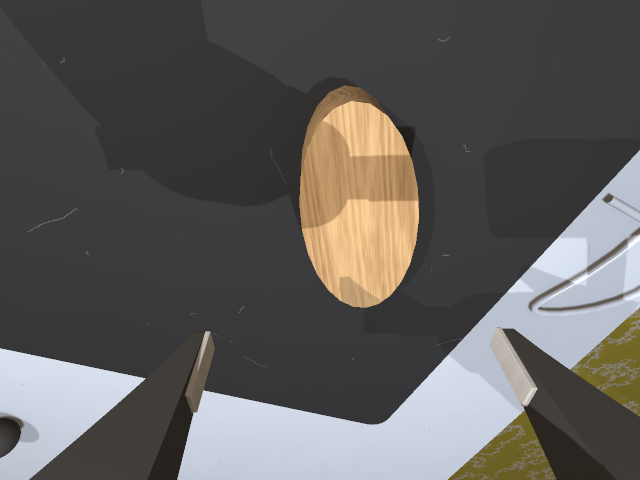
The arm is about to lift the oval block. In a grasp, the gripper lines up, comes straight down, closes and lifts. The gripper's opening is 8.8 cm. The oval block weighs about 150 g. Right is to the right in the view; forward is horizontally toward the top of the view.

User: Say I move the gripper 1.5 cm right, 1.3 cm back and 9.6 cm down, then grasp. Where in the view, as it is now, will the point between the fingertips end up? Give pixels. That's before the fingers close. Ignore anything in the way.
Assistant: (360, 218)

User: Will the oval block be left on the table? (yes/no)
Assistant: no

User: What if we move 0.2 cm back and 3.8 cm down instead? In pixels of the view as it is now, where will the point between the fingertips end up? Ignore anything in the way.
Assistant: (344, 267)

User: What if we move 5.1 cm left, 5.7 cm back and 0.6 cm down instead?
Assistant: (223, 421)
